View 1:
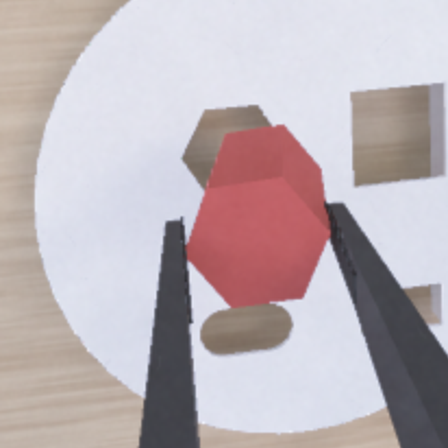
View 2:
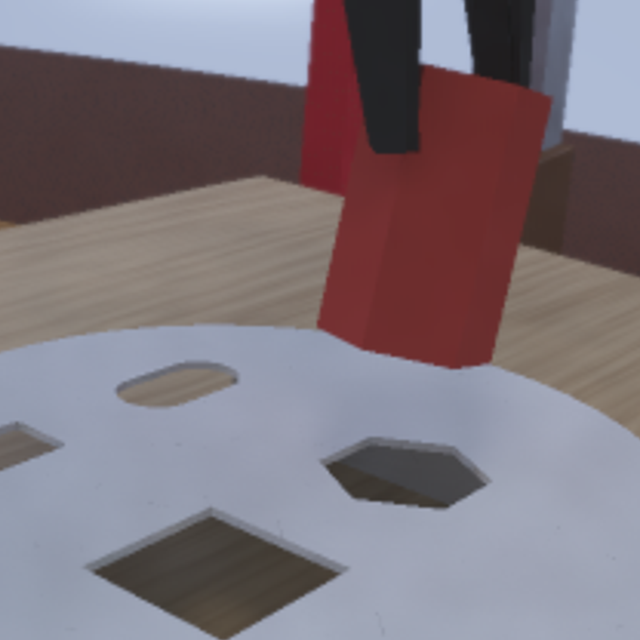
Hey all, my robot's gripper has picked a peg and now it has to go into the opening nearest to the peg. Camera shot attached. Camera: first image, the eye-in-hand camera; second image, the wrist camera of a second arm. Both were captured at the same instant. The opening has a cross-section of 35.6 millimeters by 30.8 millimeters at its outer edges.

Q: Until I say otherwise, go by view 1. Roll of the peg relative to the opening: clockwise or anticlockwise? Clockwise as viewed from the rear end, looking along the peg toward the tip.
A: Anticlockwise
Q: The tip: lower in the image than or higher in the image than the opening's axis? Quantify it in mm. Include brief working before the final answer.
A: Tip at (263, 177), opening at (234, 153)
Gap along the axis ≈ 28.0 mm
Pushed straight in, it lands at (247, 153)
Its miss has a component of 0.7 px toward the bottom of the picture
Scale that way ≈ 2.96 px/mm
Offset = 0.7 / 2.96 = 0.2 mm
Final answer: Lower, 0.2 mm
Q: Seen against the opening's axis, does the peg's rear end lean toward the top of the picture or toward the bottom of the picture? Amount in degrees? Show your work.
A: Tip at (263, 177)
50 mm back along its center line: (256, 239)
If it were straight, that would be at (304, 237)
The difference has a component of 1.8 px toward the bottom of the picture
At about 4.04 px/mm, that's 1.8 / 4.04 = 0.4 mm
Its rear end leans asin(0.4 / 50) = 0° that way
Final answer: 0 degrees
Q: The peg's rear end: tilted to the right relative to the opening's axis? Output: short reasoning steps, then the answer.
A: Tip at (263, 177)
50 mm back along its center line: (256, 239)
If it were straight, that would be at (304, 237)
The difference has a component of 46.4 px to the left
At about 4.19 px/mm, that's 46.4 / 4.19 = 11.1 mm
Its rear end leans asin(11.1 / 50) = 13° that way, so its tip points to the right
Final answer: No
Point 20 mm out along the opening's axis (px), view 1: (244, 169)
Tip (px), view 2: (403, 345)
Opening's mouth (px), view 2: (405, 471)
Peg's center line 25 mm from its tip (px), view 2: (432, 219)
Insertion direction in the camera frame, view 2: [-0.09, 0.93, 0.35]
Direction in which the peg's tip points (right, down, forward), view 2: [-0.22, 0.96, 0.18]
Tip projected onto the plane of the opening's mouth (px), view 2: (391, 476)
